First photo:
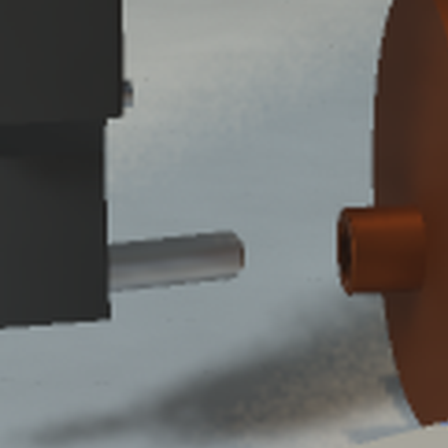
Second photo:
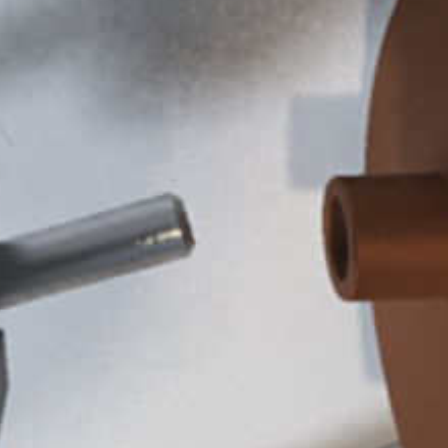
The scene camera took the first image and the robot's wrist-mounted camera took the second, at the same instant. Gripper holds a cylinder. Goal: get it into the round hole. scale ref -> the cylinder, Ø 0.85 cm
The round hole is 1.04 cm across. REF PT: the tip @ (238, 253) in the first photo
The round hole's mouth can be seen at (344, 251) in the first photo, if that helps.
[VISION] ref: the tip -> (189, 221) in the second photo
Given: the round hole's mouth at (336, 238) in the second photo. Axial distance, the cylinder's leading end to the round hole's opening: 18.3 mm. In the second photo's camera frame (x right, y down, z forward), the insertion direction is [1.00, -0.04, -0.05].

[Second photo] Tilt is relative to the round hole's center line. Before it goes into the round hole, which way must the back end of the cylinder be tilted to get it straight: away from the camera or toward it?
The back end must be tilted 5.8° toward the camera.

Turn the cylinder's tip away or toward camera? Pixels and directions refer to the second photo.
away

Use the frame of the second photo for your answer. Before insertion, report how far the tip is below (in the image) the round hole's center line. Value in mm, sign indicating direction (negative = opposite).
-2.7

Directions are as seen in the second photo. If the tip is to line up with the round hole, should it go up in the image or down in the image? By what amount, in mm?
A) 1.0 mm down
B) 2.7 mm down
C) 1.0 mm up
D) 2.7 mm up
B

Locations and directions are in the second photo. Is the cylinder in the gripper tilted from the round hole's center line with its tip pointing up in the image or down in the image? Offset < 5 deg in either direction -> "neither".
Up

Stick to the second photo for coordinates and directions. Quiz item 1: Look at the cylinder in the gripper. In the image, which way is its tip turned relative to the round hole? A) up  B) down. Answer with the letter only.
A

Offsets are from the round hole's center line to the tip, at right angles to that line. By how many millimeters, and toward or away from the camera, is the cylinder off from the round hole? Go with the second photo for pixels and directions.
1.1 mm toward the camera.
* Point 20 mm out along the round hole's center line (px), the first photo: (231, 257)
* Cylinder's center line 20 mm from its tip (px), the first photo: (129, 266)
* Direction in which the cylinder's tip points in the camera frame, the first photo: [0.81, -0.10, 0.58]
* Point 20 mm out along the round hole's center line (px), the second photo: (176, 243)
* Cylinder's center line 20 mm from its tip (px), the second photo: (38, 264)
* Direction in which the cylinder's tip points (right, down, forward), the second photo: [0.95, -0.29, -0.10]
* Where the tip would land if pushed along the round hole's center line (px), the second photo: (336, 216)
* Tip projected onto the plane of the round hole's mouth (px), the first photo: (341, 248)

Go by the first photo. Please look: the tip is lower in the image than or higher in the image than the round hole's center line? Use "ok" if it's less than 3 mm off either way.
ok

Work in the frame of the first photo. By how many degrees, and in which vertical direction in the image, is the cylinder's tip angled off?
3.3° up

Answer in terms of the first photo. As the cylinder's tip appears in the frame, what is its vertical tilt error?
Tip tilted up
